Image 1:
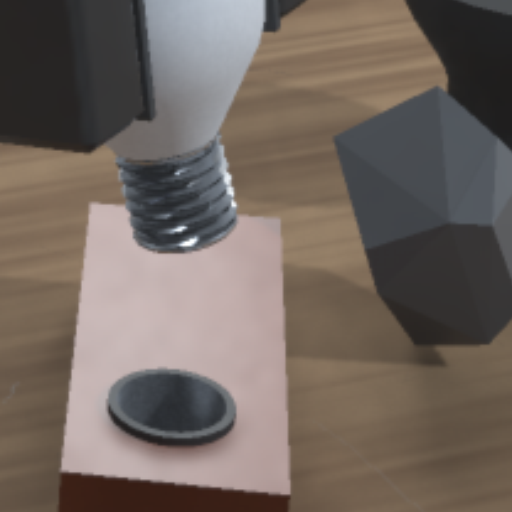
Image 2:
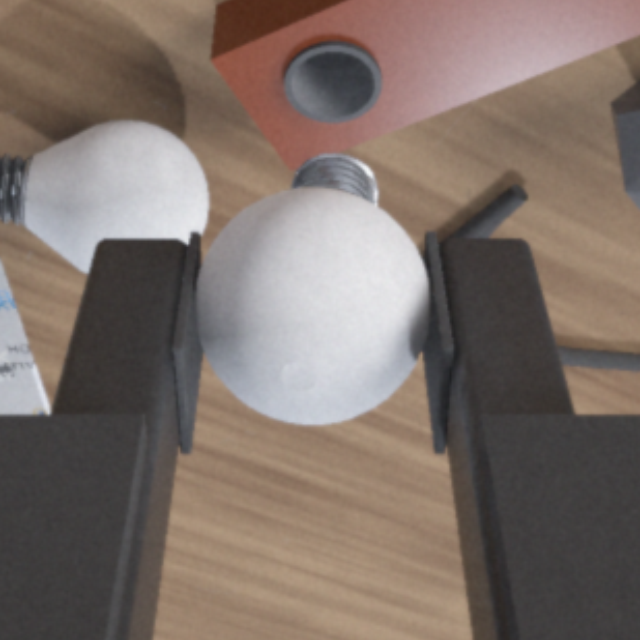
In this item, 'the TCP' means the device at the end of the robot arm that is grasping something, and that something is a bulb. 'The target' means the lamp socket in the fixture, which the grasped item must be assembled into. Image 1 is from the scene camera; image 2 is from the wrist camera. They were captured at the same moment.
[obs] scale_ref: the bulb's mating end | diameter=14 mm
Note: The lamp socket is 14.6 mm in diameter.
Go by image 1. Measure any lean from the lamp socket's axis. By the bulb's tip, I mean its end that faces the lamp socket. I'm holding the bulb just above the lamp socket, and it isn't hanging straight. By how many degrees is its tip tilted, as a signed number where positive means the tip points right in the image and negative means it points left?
15.5°
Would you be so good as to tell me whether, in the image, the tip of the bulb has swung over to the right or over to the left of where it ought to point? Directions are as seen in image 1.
It has swung 15.5° over to the right.
